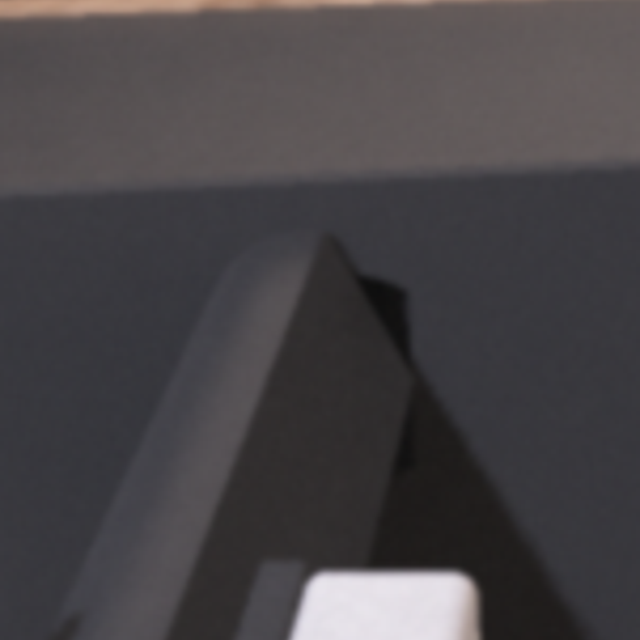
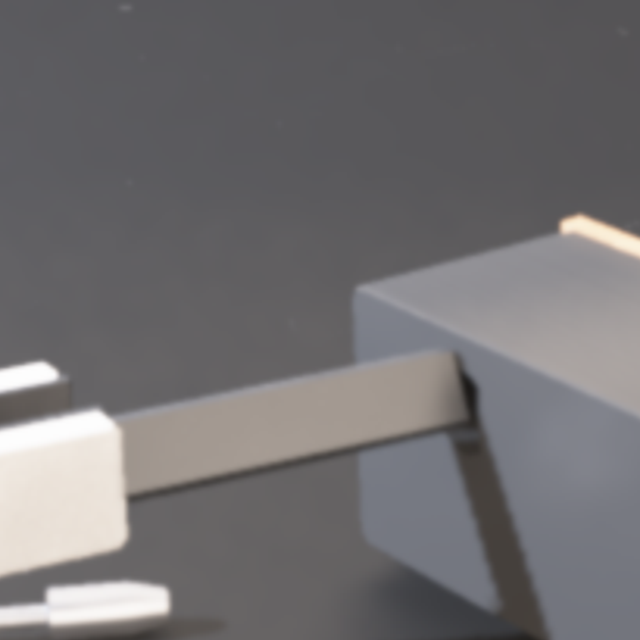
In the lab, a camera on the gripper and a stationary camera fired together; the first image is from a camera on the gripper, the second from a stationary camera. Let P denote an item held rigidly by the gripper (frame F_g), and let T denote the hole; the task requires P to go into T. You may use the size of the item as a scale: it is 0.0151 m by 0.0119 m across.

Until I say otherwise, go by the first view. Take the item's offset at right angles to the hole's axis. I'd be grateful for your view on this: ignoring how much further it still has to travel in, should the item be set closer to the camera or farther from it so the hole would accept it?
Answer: farther
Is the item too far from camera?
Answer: No
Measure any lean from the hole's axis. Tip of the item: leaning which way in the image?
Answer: Right
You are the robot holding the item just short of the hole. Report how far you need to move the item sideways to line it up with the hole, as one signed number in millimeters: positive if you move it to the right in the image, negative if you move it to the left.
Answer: +1.4 mm
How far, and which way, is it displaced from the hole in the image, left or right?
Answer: 1.4 mm left
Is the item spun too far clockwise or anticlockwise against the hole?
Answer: anticlockwise
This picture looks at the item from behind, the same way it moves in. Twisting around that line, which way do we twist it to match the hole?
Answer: Clockwise.
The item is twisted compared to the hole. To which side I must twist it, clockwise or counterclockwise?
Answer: Clockwise
